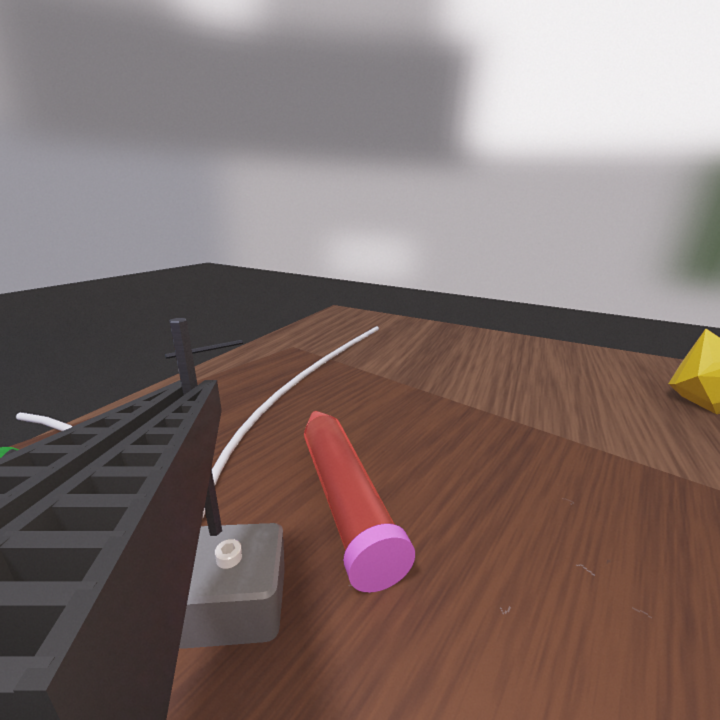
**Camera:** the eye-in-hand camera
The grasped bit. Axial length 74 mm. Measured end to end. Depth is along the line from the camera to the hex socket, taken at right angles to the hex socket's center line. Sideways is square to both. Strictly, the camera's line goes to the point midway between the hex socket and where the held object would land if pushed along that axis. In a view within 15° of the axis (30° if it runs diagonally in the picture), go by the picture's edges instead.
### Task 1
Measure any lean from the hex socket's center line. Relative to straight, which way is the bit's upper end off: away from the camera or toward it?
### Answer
Its upper end is off away from the camera.
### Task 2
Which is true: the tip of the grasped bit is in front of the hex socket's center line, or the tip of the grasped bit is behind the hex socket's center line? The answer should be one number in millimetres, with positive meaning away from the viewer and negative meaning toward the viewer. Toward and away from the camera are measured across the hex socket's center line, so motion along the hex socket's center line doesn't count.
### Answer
0.0
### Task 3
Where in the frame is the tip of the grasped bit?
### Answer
(215, 531)
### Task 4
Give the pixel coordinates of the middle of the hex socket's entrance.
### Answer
(228, 548)
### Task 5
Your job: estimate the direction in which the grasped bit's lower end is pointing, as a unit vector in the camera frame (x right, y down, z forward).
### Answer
[0.00, 0.93, 0.37]
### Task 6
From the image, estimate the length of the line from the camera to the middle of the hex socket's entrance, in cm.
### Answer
15.7 cm
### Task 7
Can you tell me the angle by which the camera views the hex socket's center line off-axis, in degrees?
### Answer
44
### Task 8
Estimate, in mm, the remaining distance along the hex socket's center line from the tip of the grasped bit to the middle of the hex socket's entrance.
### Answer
8.9 mm
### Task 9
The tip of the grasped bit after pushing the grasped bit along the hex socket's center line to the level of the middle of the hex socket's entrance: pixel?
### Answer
(218, 551)
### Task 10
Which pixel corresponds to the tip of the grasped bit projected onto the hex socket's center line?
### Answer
(225, 529)
